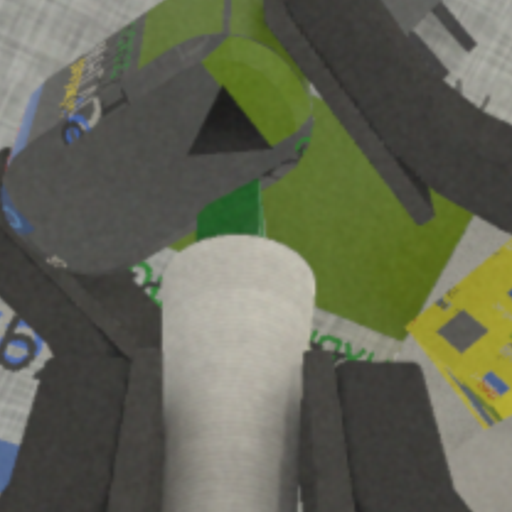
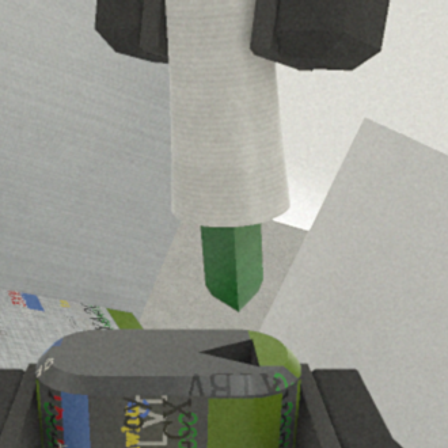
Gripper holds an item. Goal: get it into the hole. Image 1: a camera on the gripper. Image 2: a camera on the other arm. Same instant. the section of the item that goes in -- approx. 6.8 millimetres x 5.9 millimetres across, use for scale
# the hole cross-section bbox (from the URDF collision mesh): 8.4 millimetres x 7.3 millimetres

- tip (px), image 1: x=241, y=202
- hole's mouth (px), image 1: x=227, y=130
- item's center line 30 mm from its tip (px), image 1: x=230, y=461
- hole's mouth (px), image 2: x=236, y=352
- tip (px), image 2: x=236, y=299
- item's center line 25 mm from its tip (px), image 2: x=222, y=73
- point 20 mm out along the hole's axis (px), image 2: x=243, y=191
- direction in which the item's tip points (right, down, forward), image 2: [0.10, 0.87, 0.48]
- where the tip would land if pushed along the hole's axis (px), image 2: x=233, y=363
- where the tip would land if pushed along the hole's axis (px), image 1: x=242, y=158
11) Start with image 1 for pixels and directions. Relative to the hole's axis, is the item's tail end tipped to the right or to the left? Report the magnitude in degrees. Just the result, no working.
left, 1°
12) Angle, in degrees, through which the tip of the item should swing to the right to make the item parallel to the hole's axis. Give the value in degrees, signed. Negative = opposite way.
-1
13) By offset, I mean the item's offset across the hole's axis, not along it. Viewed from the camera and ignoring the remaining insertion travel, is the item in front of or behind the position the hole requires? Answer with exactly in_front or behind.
behind
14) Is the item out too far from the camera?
Yes
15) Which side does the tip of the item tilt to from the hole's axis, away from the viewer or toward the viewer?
toward
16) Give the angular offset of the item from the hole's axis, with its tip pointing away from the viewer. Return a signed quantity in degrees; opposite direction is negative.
-8
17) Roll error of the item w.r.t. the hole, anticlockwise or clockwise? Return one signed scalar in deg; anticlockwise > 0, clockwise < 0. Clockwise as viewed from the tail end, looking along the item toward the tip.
-30
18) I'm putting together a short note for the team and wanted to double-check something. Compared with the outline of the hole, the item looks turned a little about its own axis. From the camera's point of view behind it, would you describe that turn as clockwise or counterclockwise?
Clockwise
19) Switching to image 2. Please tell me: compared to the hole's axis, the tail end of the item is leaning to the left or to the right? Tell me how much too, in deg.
left, 5°
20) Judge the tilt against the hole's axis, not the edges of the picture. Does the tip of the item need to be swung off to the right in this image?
No.
